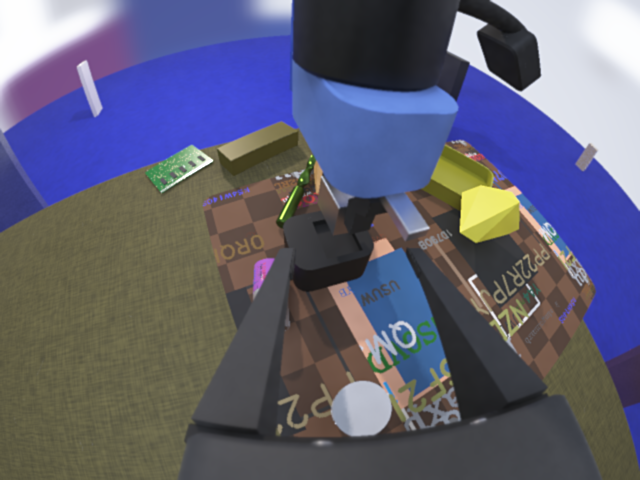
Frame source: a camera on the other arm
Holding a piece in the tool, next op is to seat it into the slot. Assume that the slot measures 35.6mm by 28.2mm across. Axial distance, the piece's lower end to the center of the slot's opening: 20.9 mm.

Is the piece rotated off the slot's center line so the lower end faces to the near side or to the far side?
near side
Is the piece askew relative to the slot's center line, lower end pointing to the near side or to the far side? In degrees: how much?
near side, 5°
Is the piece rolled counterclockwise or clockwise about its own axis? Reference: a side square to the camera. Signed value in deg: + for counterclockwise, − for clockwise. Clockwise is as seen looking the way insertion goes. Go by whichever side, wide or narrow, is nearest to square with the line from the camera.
31
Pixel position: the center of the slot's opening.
(336, 235)
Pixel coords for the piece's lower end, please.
(341, 216)
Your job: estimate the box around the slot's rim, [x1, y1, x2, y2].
[312, 215, 363, 259]
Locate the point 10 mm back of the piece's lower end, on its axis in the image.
(343, 205)
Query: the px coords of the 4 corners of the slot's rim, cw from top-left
(312, 221), (345, 215), (363, 250), (327, 259)
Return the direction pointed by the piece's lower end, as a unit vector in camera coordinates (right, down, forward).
[-0.12, 0.65, 0.75]
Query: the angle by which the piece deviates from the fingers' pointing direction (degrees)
6°
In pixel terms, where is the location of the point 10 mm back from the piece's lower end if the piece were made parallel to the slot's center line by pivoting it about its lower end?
(343, 206)
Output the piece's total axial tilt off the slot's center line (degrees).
5°
